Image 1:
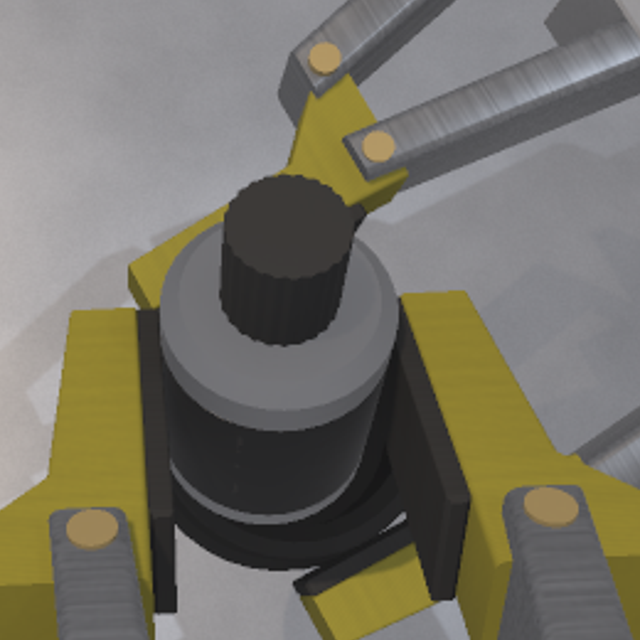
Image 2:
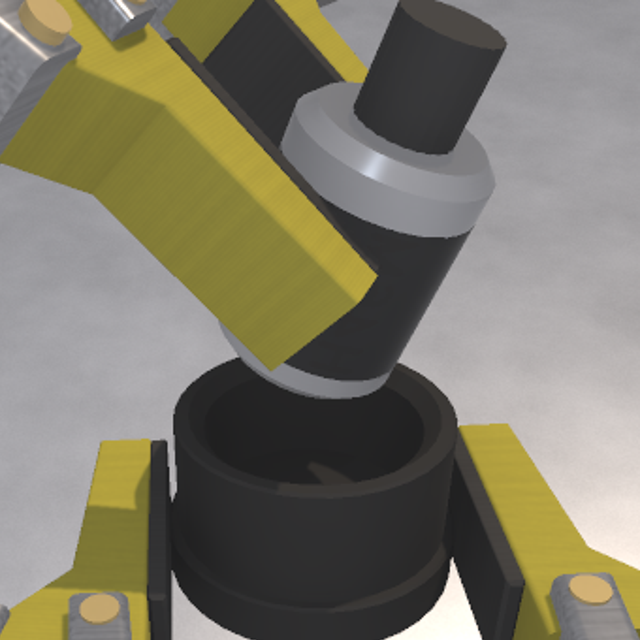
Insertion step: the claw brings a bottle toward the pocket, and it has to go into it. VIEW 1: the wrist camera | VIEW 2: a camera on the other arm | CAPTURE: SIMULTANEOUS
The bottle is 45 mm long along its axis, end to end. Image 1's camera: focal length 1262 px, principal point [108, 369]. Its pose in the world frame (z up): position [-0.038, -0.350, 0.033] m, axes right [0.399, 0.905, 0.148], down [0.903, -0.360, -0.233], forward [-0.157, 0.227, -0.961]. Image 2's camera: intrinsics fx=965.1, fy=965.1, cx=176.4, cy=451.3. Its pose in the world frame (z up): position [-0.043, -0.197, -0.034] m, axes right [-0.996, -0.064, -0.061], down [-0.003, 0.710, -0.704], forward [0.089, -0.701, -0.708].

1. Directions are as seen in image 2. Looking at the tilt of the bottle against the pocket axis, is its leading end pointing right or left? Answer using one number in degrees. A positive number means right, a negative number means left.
-20
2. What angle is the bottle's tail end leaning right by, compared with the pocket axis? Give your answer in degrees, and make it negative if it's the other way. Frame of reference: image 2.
20
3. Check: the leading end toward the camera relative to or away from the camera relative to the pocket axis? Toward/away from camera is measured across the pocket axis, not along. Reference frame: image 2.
away
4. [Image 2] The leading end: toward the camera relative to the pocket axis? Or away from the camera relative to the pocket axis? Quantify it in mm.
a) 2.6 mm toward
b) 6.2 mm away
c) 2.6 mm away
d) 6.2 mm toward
b
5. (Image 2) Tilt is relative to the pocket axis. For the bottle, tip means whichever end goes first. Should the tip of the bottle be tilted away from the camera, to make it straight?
No
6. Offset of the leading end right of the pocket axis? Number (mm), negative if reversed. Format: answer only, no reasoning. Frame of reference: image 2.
-2.1
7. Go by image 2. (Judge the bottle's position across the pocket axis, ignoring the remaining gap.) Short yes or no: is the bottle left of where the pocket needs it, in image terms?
Yes
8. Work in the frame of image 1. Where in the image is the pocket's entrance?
[294, 412]
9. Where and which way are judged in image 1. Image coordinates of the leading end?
[261, 439]
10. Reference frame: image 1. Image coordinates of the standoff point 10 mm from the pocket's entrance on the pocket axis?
[304, 402]
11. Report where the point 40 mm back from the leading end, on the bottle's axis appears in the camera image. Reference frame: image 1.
[285, 253]
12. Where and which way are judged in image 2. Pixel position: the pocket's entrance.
[313, 411]
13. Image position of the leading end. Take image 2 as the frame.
[299, 347]
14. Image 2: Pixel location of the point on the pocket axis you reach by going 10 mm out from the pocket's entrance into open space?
[315, 345]
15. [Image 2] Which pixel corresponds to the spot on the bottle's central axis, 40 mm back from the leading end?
[433, 63]
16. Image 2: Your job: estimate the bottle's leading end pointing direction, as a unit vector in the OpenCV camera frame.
[-0.28, 0.70, 0.66]
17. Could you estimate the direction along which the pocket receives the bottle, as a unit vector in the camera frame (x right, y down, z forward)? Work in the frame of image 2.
[0.05, 0.83, 0.56]
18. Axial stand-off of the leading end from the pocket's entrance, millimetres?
6.3 mm
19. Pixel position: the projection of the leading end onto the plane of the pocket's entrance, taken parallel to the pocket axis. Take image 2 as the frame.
[298, 387]
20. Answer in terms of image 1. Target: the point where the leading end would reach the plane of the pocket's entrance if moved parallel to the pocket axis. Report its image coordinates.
[256, 444]
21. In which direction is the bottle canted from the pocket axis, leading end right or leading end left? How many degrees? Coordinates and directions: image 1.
right, 1°
